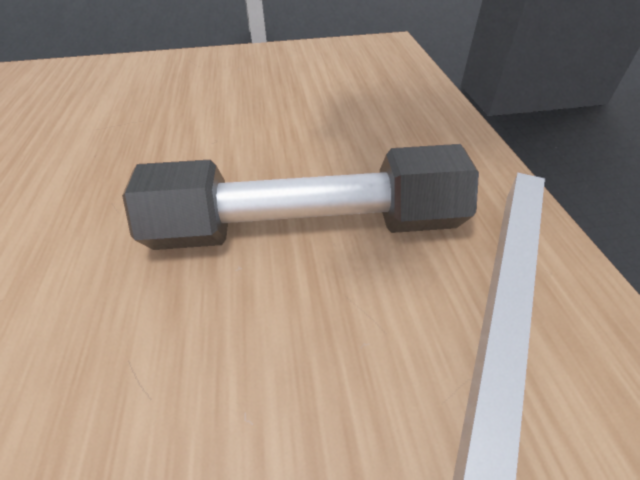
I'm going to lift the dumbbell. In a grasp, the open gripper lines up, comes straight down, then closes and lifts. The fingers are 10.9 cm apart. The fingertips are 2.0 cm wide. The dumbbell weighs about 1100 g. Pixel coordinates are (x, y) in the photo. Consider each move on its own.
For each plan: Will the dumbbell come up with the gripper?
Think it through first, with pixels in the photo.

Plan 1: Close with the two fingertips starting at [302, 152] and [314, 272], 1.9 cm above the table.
Way in: clear.
The fingers overlap it by 1.5 cm from their tips.
Width at the pads: 2.3 cm
Once gripped, the pads press on it head-on.
Weight: about 1100 g
Center of mass: [304, 197], 0.2 cm horizontally from the middle of where it's gripped
The pads can hold that.
Answer: Yes

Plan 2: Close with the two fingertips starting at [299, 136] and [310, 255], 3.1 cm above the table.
Way in: clear.
The fingers overlap it by 0.4 cm from their tips.
They meet a corner or a slope.
That's too steep for friction to hold.
Answer: No

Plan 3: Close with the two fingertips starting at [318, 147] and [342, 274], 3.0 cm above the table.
Way in: clear.
The fingers overlap it by 0.5 cm from their tips.
They meet a corner or a slope.
That's too steep for friction to hold.
Answer: No

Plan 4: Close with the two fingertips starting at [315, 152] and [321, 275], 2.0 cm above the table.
Way in: clear.
The fingers overlap it by 1.4 cm from their tips.
Width at the pads: 2.4 cm
Once gripped, the pads press on it head-on.
Weight: about 1100 g
Center of mass: [304, 197], 0.8 cm horizontally from the middle of where it's gripped
The pads can hold that.
Answer: Yes

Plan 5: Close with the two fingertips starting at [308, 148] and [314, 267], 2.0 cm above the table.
Way in: clear.
The fingers overlap it by 1.4 cm from their tips.
Width at the pads: 2.4 cm
Once gripped, the pads press on it head-on.
Weight: about 1100 g
Center of mass: [304, 197], 0.4 cm horizontally from the middle of where it's gripped
The pads can hold that.
Answer: Yes

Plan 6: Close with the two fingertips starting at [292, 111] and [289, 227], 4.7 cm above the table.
Way in: clear.
Between the pads: nothing. They close 1.3 cm short of it.
Answer: No
